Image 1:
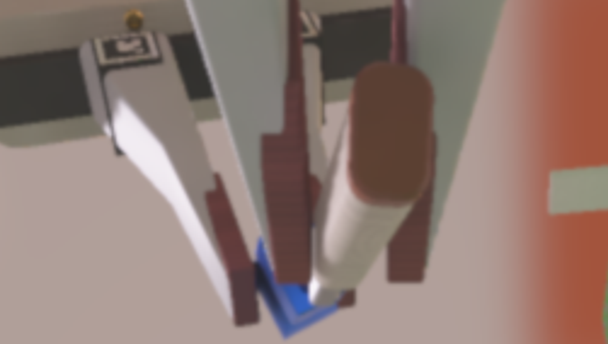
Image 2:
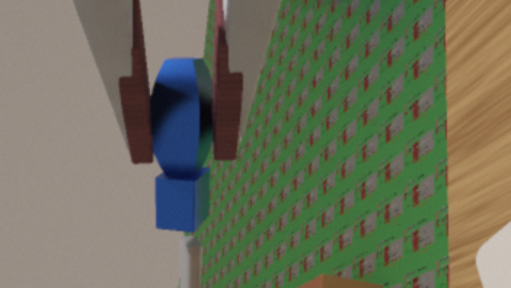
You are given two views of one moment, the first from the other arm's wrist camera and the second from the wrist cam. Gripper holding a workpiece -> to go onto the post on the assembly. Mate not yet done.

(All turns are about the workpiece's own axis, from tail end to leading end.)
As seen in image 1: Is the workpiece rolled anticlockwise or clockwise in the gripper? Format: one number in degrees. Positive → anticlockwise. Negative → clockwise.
17
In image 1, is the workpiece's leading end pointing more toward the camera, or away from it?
toward
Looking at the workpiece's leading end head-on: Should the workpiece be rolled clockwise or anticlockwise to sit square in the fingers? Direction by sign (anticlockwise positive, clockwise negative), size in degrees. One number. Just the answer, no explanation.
-17
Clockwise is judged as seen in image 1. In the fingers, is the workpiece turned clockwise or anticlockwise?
anticlockwise
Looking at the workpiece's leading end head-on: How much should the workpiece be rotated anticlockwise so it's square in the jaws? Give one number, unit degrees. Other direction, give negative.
-17
